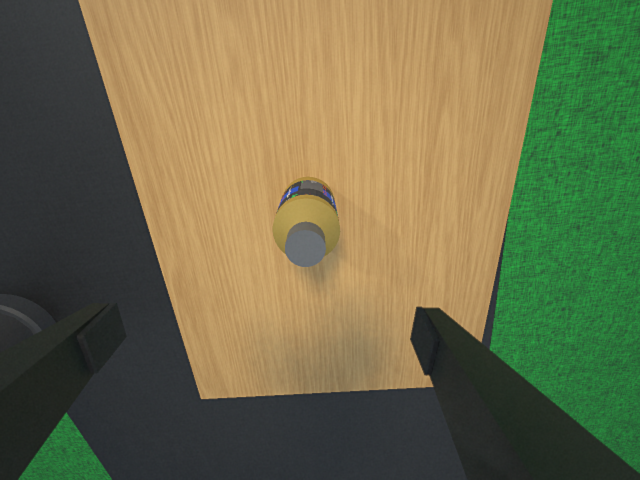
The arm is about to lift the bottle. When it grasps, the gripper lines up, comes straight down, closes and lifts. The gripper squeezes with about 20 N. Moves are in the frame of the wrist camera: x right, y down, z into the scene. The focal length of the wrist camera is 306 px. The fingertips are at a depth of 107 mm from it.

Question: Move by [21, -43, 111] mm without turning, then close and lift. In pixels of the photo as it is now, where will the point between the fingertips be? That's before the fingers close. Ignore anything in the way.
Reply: [324, 219]

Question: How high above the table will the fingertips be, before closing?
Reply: 89 mm

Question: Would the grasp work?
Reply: No.

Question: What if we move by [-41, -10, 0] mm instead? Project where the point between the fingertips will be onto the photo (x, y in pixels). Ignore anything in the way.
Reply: [152, 292]

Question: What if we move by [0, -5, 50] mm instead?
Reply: [285, 285]

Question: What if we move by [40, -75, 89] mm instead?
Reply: [354, 167]

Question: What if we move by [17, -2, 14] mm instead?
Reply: [319, 305]

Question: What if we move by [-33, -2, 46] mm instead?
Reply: [219, 292]

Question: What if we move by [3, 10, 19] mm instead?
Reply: [285, 334]

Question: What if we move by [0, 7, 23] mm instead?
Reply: [279, 322]
